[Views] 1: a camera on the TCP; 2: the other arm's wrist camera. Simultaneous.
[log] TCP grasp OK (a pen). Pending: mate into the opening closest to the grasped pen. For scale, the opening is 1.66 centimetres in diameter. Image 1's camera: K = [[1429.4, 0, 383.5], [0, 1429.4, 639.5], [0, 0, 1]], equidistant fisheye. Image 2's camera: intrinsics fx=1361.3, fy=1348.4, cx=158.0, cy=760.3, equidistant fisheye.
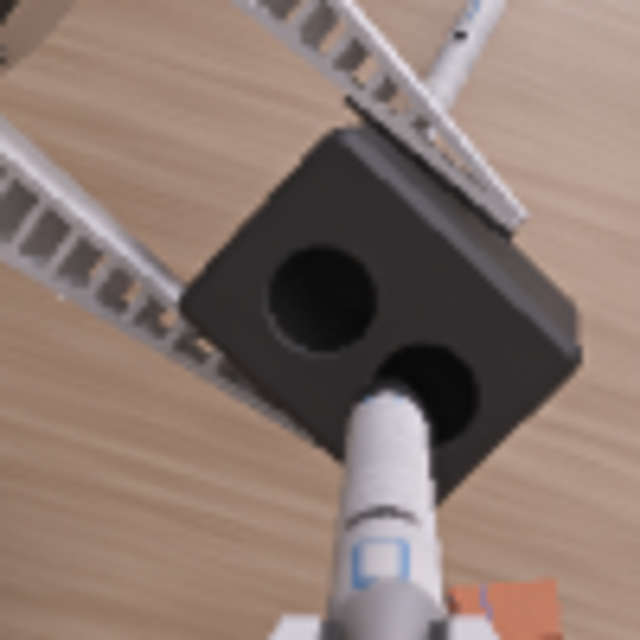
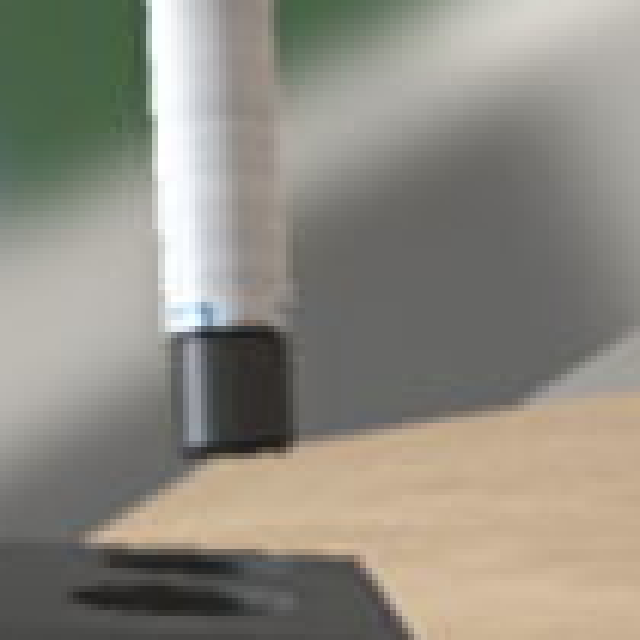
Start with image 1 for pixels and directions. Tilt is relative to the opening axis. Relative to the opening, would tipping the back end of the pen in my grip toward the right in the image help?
No
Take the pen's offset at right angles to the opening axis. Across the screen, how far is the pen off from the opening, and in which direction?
4.4 mm to the left
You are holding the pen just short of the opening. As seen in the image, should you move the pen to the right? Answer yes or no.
Yes
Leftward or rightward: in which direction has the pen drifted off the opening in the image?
Leftward
